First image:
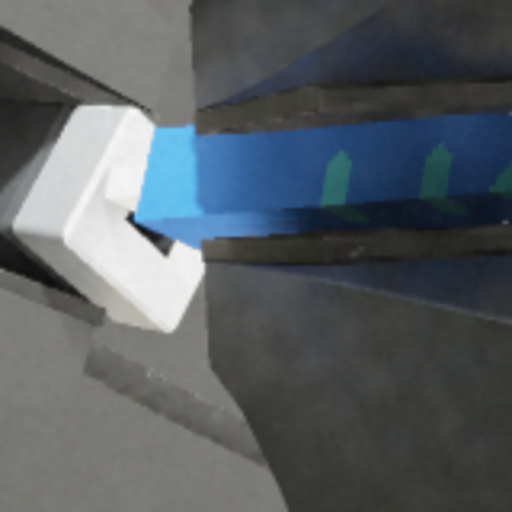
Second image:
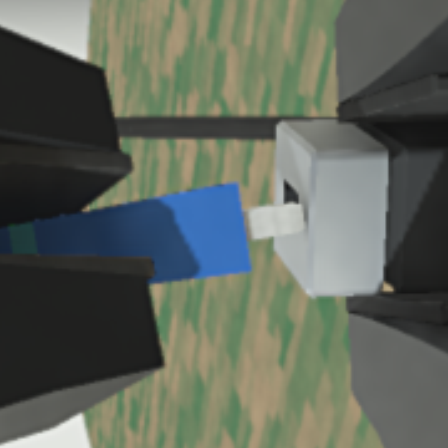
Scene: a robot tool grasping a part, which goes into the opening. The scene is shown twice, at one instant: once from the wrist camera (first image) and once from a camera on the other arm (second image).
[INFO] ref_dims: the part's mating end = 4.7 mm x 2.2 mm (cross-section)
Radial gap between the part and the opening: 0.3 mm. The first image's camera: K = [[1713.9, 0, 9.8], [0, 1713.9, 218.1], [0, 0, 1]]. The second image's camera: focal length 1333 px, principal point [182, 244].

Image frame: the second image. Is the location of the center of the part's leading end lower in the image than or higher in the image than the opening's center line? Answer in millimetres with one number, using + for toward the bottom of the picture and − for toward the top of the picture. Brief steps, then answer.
Leading end at [297, 216], opening at [290, 205]
Gap along the axis ≈ 0.3 mm
Pushed straight in, it lands at [301, 216]
Its miss has a component of 11.4 px toward the bottom of the picture
Scale that way ≈ 12.7 px/mm
Offset = 11.4 / 12.7 = 0.9 mm
Answer: 0.9
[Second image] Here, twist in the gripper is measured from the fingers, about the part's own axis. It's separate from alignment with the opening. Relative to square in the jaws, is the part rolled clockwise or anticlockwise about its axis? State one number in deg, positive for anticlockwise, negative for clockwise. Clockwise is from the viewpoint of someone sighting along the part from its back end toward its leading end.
-21
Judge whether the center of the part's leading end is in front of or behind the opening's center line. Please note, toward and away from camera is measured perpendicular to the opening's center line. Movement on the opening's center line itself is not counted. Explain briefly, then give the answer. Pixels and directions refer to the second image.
The second image: leading end at [297, 216], opening at [290, 205]
The first image: leading end at [126, 194], opening at [155, 222]
Let g be the gap along the axis, d the offset away from the second image's camera, and s the offset downward in the second image
s ≈ 0.9 mm
In the second image it looks -0.5 mm out along the axis: 0.98 g + 0.2 d = -0.5
In the first image it looks -2.3 mm out along the axis: 0.71 g + 0.68 d + 0.16 s = -2.3
Solving: g = 0.3 mm, d = -3.9 mm
Answer: In front
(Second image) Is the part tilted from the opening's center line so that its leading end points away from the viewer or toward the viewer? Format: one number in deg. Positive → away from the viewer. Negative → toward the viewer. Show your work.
Leading end at [297, 216]
10 mm back along its center line: [170, 237]
If it were straight, that would be at [168, 219]
The difference has a component of 0.4 px toward the viewer
At about 1.51 px/mm, that's 0.4 / 1.51 = 0.3 mm
Its back end leans asin(0.3 / 10) = 2° that way, so its leading end points away from the viewer
Answer: 2
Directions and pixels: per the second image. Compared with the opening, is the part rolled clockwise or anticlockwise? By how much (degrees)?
Anticlockwise, 13°
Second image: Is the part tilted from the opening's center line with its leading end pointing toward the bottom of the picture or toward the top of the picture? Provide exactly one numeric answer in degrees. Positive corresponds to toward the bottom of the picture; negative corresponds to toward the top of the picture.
-8
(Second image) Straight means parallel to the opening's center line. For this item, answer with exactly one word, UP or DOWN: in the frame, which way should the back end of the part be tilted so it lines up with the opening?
UP
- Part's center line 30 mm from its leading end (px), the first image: [489, 169]
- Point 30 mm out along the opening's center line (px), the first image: [508, 271]
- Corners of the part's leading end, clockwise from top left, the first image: [110, 172], [147, 191], [142, 215], [104, 197]
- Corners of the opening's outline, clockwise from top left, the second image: [284, 180], [298, 195], [297, 230], [283, 214]
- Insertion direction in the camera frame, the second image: [0.99, -0.03, 0.12]
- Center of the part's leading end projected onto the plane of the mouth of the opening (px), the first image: [123, 193]
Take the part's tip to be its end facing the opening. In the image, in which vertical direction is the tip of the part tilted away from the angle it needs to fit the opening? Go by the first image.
Down
